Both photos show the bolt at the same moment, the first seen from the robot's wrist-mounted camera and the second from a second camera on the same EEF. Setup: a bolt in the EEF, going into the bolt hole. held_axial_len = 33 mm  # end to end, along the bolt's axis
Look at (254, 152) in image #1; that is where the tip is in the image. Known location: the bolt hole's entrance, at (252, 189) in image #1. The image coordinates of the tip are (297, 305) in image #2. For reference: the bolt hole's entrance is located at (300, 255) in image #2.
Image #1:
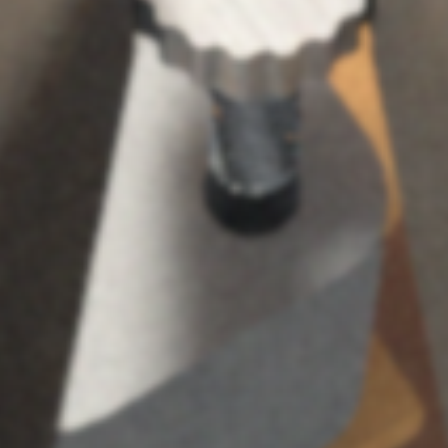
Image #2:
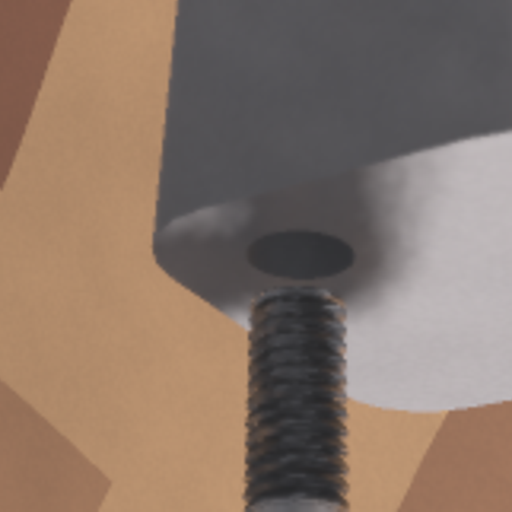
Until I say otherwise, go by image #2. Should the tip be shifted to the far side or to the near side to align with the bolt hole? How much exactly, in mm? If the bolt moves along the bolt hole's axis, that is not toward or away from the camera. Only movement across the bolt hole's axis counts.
1.7 mm to the near side
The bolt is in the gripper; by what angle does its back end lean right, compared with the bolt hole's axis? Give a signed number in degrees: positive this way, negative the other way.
1
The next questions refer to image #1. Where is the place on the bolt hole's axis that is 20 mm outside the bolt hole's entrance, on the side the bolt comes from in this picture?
(256, 69)
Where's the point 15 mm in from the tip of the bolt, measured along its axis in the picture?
(254, 64)
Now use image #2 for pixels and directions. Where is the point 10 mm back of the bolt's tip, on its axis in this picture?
(296, 435)
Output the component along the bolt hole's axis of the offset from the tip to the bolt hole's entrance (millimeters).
3.4
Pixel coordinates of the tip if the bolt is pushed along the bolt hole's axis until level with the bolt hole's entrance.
(298, 265)
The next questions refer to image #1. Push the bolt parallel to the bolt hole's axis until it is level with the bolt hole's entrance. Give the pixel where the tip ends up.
(253, 171)
